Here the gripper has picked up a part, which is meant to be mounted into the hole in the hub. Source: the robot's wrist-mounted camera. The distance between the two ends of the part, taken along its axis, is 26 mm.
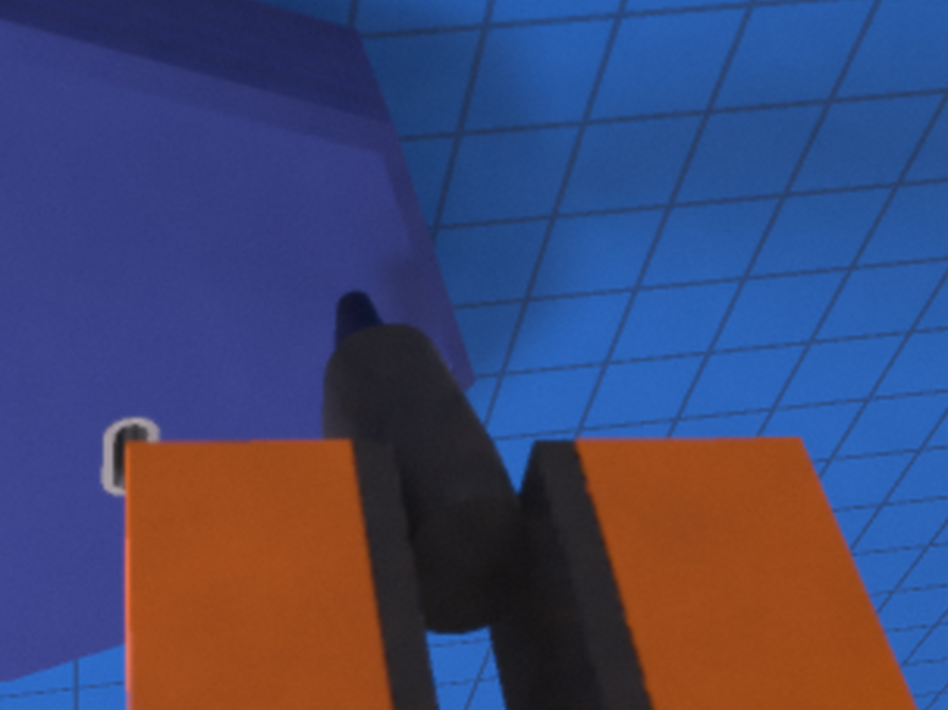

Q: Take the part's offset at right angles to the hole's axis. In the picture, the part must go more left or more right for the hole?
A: More left
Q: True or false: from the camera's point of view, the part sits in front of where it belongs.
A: True
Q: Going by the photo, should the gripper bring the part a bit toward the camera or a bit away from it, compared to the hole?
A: A bit away from the camera, 12.8 mm.
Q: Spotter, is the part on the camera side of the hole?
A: Yes
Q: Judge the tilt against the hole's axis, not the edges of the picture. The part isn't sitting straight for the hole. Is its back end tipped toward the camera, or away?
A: Toward
